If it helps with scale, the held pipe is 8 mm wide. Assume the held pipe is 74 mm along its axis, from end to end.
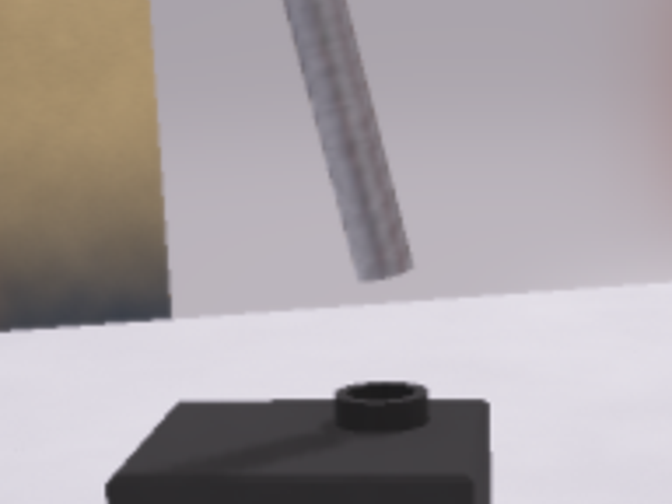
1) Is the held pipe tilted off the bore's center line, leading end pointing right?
Yes
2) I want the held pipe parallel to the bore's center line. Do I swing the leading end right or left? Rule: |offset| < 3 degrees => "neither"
Left
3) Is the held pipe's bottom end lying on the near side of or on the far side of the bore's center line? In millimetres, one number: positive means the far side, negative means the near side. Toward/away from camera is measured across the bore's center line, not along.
+2.8
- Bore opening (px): (381, 392)
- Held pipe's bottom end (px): (385, 273)
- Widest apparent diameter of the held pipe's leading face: 59 px
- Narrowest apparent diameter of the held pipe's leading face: 10 px
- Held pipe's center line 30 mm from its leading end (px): (328, 52)
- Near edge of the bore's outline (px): (381, 400)
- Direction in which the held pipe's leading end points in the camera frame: [0.23, 0.92, 0.30]
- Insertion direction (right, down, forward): [0.01, 0.95, 0.30]
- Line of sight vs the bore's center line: 77 degrees
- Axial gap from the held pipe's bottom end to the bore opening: 15.8 mm
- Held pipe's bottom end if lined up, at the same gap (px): (377, 277)
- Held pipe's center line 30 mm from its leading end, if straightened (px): (377, 45)
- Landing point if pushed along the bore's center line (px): (389, 387)
